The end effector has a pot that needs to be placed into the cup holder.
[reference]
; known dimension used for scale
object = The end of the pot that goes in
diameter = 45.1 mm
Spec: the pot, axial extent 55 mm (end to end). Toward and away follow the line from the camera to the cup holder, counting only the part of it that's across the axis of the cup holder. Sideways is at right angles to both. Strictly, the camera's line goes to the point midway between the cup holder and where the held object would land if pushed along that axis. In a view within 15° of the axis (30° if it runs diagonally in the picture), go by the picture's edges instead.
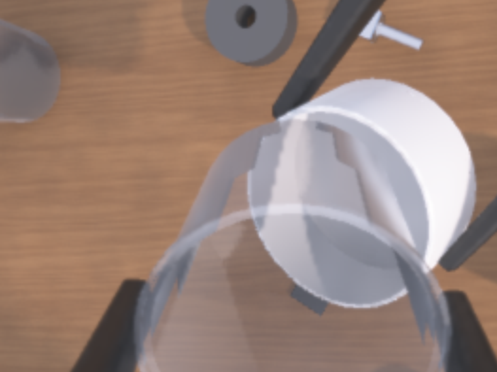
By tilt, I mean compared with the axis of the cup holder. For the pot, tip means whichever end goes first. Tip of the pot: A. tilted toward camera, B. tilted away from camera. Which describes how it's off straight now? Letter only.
B
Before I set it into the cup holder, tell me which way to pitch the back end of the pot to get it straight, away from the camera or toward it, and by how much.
Away from the camera by 25.1°
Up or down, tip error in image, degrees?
Up 20.2°
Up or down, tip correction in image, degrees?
Down 20.2°
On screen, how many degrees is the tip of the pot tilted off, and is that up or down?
20.2°, up
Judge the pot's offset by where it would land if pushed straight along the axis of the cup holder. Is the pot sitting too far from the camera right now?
No
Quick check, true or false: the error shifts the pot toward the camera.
True
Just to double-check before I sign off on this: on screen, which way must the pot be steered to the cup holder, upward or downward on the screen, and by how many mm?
Downward, 5.1 mm
